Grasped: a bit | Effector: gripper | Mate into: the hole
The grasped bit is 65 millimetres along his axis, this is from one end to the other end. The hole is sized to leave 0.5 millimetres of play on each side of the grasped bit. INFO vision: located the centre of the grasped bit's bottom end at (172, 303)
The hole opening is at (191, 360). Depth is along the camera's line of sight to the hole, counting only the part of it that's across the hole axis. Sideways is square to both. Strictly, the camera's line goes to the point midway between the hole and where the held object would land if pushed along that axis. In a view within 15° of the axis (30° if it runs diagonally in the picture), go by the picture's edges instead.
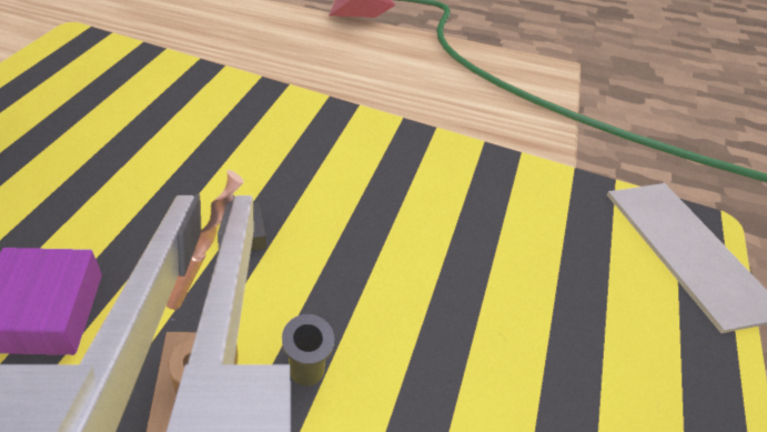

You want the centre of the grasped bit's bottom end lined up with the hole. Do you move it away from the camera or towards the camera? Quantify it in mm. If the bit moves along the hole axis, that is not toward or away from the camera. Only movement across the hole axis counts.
Away, 0.2 mm
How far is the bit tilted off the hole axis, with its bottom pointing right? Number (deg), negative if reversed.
-23
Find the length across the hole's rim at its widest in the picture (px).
18 px
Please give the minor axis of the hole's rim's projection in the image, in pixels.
16 px
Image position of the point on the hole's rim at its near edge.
(193, 368)
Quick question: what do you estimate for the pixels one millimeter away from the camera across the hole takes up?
2.3
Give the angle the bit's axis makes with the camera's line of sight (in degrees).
36°
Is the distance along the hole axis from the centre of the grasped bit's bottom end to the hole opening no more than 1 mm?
No
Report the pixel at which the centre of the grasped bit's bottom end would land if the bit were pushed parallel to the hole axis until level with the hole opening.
(187, 362)
